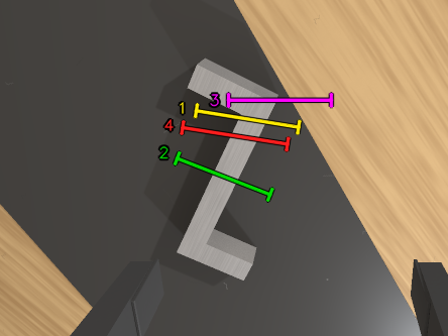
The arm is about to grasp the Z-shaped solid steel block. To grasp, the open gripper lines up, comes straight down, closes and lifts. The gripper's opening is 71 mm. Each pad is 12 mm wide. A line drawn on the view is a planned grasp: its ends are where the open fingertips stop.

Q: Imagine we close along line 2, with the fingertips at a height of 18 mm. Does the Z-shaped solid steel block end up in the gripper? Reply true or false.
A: true
